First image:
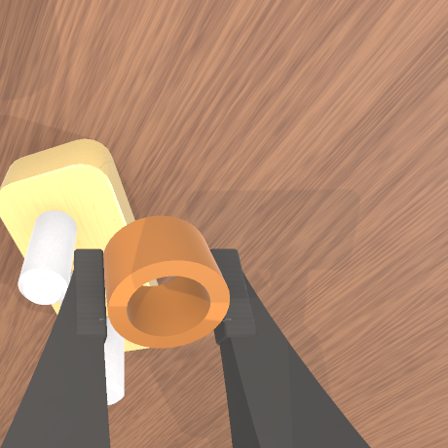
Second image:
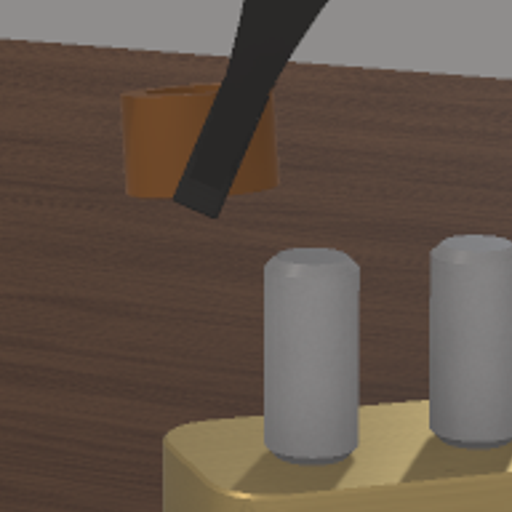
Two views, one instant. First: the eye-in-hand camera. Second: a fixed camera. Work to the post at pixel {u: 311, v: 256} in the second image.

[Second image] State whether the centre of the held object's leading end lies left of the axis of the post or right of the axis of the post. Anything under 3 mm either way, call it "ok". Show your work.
Leading end at [202, 189], post at [311, 256]
Gap along the axis ≈ 4.4 mm
Pushed straight on, it lands at [202, 212]
Its miss has a component of 109.0 px left
Scale that way ≈ 5.49 px/mm
Offset = 109.0 / 5.49 = 19.9 mm
Answer: left
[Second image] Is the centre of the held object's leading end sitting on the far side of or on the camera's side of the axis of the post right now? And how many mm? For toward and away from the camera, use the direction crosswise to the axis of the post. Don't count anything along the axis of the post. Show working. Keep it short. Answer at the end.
The second image: leading end at [202, 189], post at [311, 256]
The first image: leading end at [154, 259], post at [42, 291]
Let g be the gap along the axis, d the offset away from the second image's camera, and s the offset to the right in the second image
s ≈ -19.9 mm
In the second image it looks 12.2 mm out along the axis: 0.97 g + 0.24 d = 12.2
In the first image it looks 28.7 mm across the axis (right is positive): 0.97 d + 0.22 s = 28.7
Solving: g = 4.1 mm, d = 34.1 mm
Answer: far side, 34.1 mm
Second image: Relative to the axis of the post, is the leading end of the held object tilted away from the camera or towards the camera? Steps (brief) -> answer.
If it were straight, the held object would be seen about 78° from end-on
It's seen about 84° from end-on
Its tail end leans 84 - 78 = 6° away from the camera, so its leading end points towards the camera
Answer: towards
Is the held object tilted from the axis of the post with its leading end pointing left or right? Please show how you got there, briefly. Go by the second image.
Leading end at [202, 189]
10 mm back along its center line: [199, 136]
If it were straight, that would be at [202, 137]
The difference has a component of 3.4 px left
At about 5.33 px/mm, that's 3.4 / 5.33 = 0.6 mm
Its tail end leans asin(0.6 / 10) = 3° that way, so its leading end points right
Answer: right
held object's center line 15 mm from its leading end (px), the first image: [164, 296]
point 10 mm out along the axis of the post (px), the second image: [312, 200]
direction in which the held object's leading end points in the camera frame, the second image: [0.06, 1.00, 0.02]
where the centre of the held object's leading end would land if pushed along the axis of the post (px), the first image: [153, 249]
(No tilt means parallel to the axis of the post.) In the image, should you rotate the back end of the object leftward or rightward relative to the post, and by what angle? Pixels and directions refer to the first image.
Leftward, 6°
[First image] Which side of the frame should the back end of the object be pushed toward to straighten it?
Left
